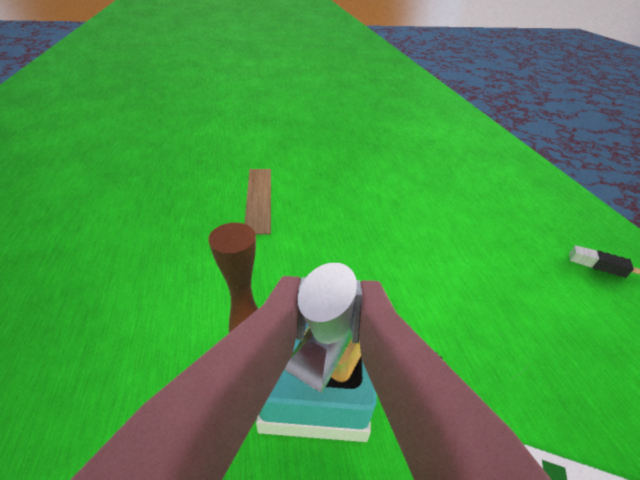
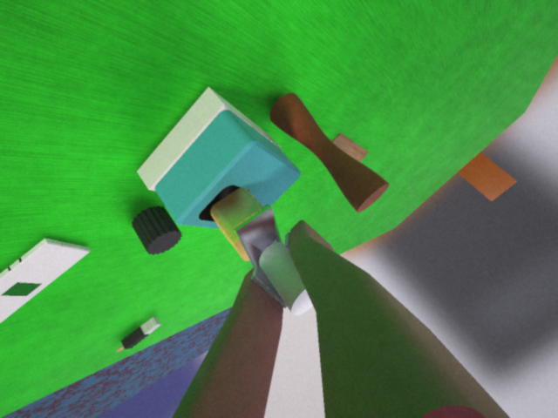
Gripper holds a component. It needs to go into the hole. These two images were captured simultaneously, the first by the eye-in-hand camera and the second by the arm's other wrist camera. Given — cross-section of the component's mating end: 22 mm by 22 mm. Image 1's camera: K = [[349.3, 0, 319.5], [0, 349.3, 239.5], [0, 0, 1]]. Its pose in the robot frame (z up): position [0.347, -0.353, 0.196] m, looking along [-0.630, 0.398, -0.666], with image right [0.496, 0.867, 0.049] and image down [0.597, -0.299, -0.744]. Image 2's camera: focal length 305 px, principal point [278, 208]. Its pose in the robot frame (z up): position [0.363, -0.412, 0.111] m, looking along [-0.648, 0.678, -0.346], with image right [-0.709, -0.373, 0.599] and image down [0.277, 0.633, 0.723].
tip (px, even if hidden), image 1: [336, 353]
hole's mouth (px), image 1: [336, 362]
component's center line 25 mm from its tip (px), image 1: [333, 333]
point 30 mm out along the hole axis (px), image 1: [342, 326]
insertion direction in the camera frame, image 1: [-0.05, 0.74, 0.67]
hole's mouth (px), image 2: [225, 204]
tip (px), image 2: [232, 208]
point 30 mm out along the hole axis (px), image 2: [259, 249]
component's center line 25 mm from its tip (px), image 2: [259, 239]
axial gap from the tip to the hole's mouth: 2.6 mm
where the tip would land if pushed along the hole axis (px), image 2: [229, 204]
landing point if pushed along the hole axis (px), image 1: [335, 356]

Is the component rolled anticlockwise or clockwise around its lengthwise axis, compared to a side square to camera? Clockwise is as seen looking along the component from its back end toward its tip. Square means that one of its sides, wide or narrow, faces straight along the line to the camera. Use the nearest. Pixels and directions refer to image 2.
clockwise

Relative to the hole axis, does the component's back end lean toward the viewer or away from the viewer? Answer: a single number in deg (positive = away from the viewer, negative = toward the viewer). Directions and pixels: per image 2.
-13

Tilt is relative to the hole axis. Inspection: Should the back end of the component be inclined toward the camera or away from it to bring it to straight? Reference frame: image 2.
The back end should be inclined 13° away from the camera.

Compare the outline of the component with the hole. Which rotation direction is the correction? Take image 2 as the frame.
Counterclockwise

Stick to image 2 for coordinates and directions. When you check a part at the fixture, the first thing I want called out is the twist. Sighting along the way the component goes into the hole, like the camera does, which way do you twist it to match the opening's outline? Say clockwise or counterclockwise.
counterclockwise

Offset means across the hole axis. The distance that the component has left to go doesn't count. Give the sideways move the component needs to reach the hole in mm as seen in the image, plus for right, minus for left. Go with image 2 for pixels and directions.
-1.6 mm

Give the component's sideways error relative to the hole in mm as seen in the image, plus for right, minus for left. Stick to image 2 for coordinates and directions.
+1.6 mm

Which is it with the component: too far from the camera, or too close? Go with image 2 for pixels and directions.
Too far from the camera, 2.9 mm.

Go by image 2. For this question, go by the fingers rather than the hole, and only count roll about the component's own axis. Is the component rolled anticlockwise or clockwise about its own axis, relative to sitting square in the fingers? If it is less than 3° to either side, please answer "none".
clockwise
